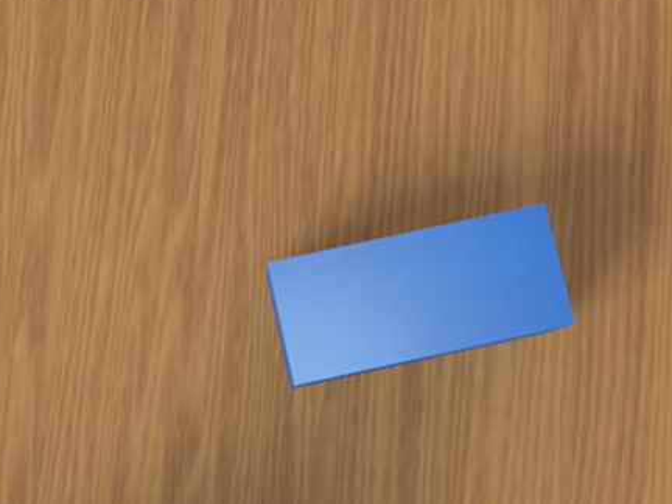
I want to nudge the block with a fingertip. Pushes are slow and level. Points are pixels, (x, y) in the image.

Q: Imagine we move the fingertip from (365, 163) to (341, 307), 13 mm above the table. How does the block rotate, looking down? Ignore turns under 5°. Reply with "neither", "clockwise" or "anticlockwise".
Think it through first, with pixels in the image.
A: In the image, it goes mostly down.
The center of mass is at (412, 299).
The push's line passes left of the center of mass.
Pushing down, left of the center of mass, turns it counterclockwise.
Answer: anticlockwise
